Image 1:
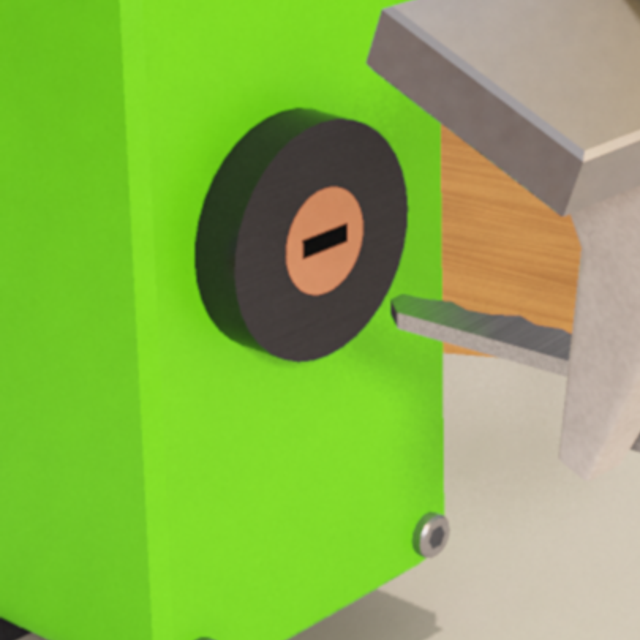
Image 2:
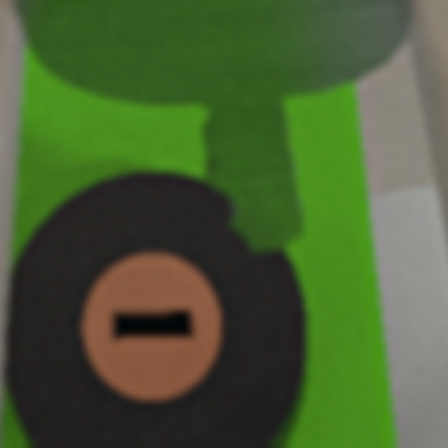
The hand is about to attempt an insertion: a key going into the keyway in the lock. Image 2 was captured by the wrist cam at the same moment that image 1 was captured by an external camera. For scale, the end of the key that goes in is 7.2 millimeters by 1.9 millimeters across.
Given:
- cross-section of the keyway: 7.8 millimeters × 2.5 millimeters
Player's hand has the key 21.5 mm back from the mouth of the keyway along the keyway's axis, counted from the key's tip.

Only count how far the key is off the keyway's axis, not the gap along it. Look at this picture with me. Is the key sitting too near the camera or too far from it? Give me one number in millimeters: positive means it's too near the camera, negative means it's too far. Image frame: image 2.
+1.5 mm
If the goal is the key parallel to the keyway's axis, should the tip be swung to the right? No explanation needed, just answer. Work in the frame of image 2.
No
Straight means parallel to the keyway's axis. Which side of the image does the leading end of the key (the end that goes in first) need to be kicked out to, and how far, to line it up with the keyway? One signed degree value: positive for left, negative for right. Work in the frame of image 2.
4°
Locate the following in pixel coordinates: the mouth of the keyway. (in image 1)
(324, 240)
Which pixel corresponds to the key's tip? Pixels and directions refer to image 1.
(396, 304)
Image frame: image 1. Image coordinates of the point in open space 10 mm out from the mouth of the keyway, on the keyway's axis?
(386, 259)
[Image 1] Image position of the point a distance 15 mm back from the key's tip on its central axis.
(506, 335)
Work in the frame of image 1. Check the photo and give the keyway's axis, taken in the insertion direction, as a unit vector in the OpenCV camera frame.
[-0.79, -0.19, 0.59]
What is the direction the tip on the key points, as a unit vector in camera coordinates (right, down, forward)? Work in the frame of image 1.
[-0.83, -0.18, 0.53]
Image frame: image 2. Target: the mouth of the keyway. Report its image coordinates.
(152, 324)
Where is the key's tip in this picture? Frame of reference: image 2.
(264, 239)
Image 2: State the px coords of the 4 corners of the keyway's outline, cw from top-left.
(111, 312), (192, 310), (193, 337), (111, 339)
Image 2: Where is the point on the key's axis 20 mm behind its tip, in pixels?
(242, 136)
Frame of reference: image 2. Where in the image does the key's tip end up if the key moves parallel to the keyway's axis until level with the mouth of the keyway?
(267, 330)
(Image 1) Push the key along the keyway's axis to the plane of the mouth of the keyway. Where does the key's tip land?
(259, 260)
